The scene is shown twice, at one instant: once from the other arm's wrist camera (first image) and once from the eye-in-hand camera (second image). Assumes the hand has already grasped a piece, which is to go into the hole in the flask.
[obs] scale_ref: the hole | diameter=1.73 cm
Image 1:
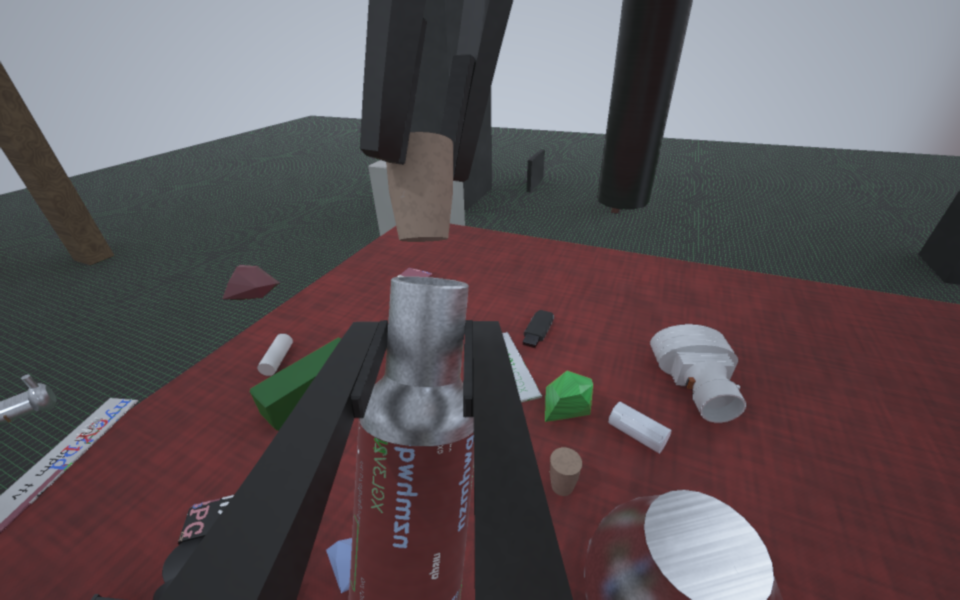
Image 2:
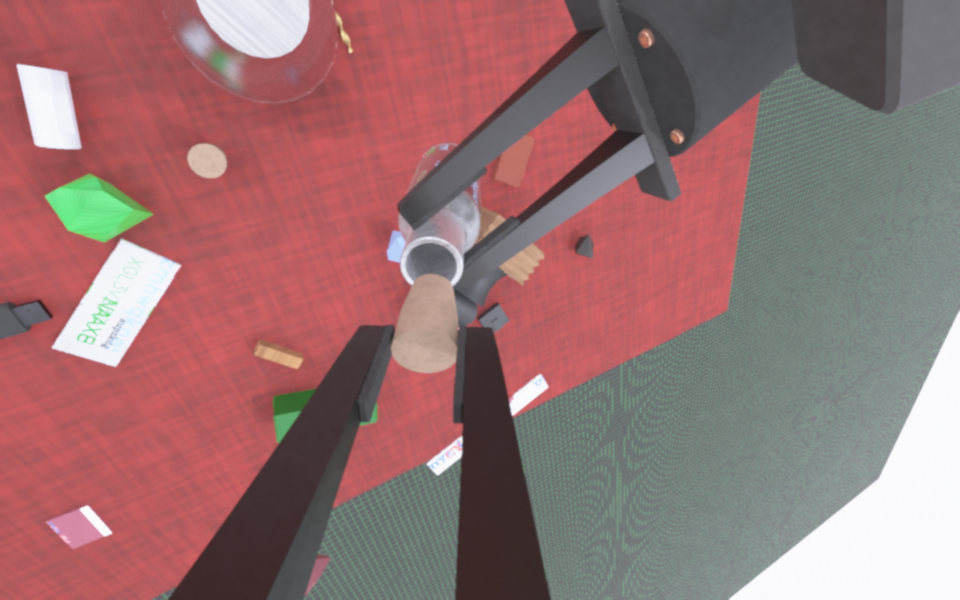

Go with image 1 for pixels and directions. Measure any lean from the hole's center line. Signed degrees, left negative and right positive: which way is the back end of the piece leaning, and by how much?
-7°

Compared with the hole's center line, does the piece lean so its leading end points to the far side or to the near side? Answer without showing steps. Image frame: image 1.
near side

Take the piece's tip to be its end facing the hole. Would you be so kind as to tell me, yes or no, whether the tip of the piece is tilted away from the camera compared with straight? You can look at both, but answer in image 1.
No

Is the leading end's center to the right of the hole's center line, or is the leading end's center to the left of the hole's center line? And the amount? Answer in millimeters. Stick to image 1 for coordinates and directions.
left, 2.6 mm

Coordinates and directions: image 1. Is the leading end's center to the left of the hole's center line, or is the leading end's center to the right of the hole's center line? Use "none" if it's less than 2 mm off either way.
left
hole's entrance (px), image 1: (430, 281)
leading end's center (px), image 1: (423, 239)
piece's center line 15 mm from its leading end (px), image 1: (420, 182)
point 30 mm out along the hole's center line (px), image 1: (439, 167)
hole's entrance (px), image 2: (431, 266)
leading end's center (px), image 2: (432, 290)
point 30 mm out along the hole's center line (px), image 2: (420, 320)
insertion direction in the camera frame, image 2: [0.00, -0.55, 0.84]
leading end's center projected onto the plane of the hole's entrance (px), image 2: (435, 272)
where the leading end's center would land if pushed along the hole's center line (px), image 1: (420, 280)

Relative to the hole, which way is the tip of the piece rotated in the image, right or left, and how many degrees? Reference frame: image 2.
Left, 2 degrees

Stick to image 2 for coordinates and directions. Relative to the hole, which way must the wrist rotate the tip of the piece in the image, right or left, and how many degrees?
Right, 2 degrees
